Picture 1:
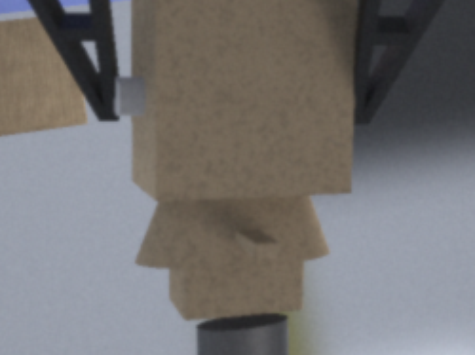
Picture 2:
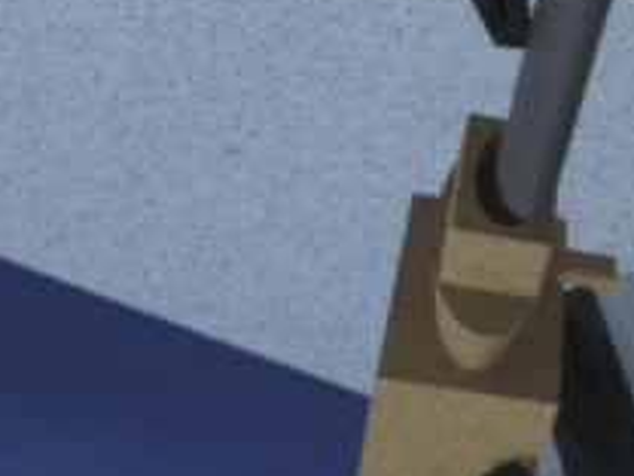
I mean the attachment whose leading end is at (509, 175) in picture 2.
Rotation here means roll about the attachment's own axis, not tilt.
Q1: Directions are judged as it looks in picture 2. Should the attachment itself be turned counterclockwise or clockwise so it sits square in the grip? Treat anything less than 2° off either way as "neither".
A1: counterclockwise
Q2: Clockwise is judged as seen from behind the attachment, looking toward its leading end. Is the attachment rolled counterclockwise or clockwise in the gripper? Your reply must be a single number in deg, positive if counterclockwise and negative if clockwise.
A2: 17.7
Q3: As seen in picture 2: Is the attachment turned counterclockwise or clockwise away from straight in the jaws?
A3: clockwise
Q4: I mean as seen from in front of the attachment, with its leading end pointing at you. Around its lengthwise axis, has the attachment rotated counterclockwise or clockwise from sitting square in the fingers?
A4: clockwise
